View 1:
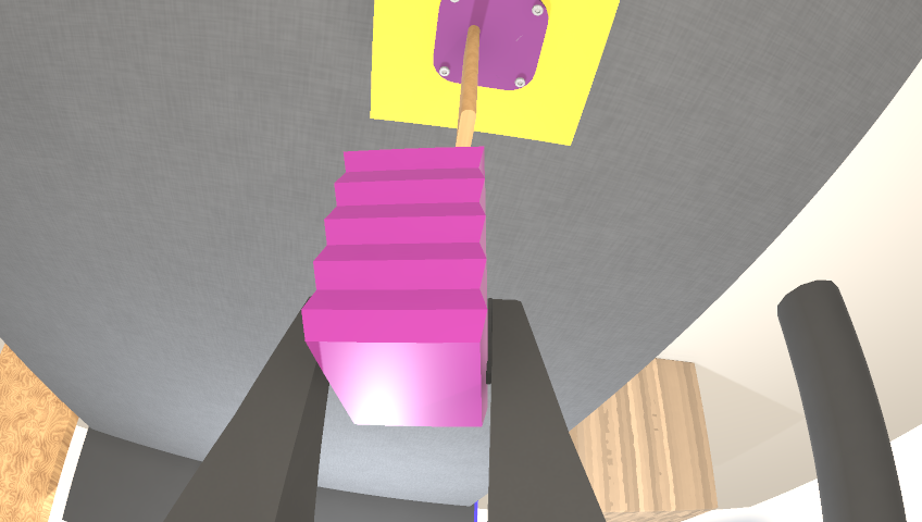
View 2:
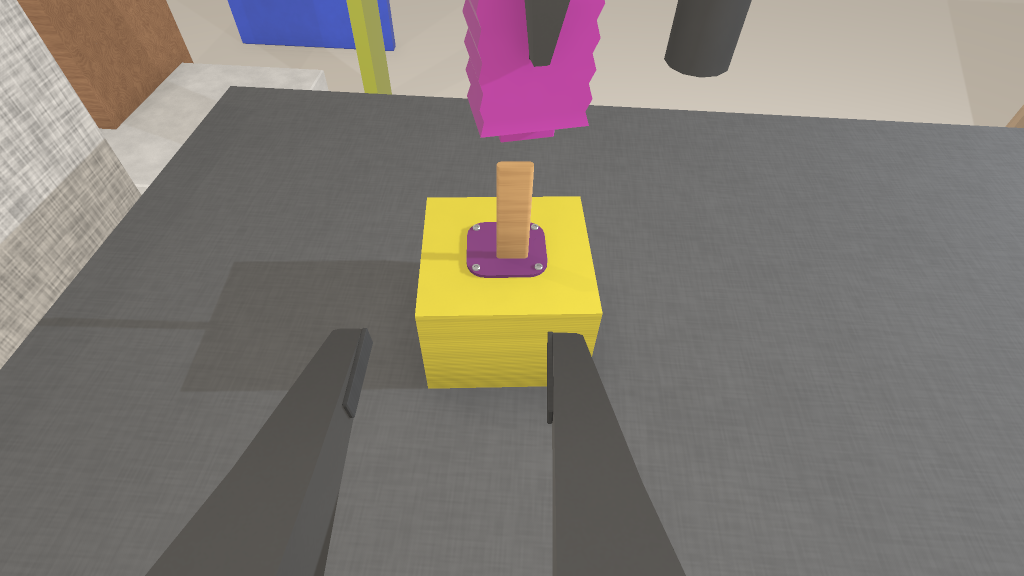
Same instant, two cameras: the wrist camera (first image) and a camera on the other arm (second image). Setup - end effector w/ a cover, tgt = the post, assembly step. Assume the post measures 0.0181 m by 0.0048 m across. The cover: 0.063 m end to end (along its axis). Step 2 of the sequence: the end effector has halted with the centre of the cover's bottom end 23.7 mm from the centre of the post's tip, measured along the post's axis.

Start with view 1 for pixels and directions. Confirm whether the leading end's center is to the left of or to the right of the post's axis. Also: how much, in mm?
left, 10.5 mm
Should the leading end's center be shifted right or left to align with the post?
right
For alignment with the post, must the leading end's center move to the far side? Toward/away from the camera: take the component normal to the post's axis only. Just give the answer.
no
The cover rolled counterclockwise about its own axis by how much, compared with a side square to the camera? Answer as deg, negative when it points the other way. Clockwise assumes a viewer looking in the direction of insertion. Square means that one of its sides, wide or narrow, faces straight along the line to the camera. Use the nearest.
10
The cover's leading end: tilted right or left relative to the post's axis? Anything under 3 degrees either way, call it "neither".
neither
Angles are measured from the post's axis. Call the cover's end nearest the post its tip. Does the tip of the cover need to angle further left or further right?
Further right
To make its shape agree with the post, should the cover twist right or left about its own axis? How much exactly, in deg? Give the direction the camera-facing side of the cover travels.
right, 10 degrees
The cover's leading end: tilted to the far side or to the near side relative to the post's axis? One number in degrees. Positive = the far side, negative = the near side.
1
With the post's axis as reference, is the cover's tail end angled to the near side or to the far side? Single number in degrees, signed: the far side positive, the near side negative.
-1
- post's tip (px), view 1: (465, 132)
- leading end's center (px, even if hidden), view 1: (424, 186)
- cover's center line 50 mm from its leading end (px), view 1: (409, 340)
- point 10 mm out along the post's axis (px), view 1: (464, 152)
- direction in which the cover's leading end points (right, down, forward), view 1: [0.02, -0.77, 0.63]
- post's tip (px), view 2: (515, 164)
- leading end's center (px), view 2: (524, 133)
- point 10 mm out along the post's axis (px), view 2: (516, 146)
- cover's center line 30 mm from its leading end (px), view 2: (527, 65)
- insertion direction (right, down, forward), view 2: [-0.02, 0.65, 0.76]
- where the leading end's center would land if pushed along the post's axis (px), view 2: (522, 178)
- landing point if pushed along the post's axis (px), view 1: (431, 135)
